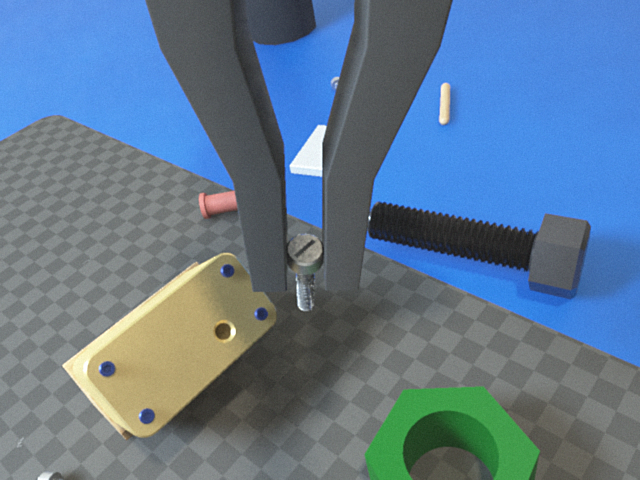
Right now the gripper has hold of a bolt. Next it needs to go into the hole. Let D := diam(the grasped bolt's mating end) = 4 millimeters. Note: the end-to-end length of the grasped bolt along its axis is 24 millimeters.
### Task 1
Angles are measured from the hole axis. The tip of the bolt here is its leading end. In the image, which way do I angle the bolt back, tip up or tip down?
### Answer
Tip up
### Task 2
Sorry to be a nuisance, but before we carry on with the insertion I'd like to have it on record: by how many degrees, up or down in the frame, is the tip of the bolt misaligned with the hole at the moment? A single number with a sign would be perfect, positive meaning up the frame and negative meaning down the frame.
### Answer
-26°
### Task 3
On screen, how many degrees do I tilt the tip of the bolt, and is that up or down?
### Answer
26°, up
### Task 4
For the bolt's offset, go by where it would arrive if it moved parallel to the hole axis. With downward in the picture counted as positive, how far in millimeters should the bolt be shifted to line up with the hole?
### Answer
+3 mm
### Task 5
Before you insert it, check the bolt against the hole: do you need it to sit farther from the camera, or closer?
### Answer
Closer
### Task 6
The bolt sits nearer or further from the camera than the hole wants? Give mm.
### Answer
Further, 6 mm.
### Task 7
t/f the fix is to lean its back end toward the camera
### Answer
false
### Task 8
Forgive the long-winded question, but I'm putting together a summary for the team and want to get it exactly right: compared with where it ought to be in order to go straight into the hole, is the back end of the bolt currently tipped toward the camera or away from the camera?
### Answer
Toward
